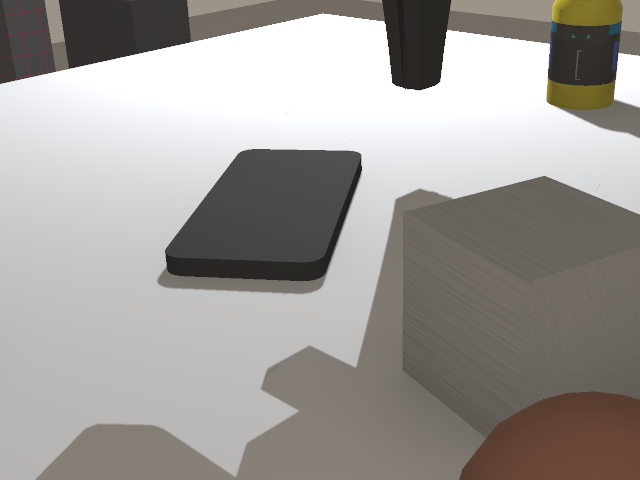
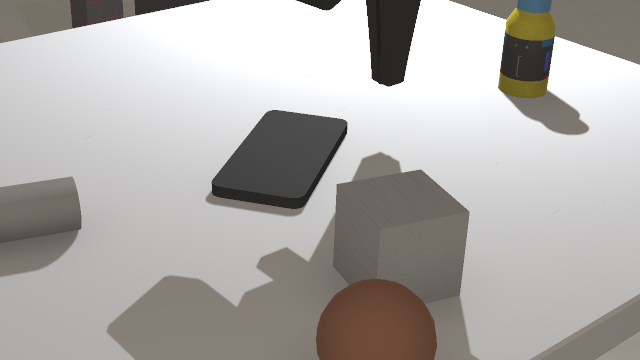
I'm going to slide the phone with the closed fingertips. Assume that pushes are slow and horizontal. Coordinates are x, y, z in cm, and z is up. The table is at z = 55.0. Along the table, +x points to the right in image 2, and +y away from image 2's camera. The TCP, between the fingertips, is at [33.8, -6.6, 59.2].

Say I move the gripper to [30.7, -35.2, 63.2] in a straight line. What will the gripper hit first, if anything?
Nothing
